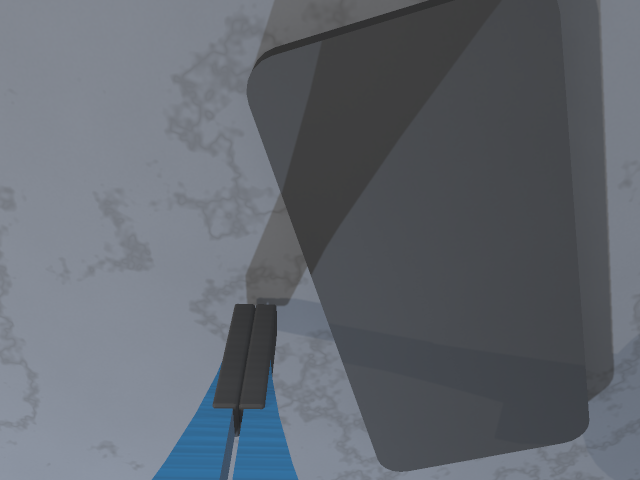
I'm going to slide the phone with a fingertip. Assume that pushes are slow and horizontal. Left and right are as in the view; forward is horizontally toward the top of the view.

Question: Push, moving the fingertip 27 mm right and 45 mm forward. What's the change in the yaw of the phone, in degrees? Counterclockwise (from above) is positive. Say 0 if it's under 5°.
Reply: -19

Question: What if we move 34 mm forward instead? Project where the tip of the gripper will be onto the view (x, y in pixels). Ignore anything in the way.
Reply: [248, 212]

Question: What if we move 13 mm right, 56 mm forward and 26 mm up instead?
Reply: [295, 170]
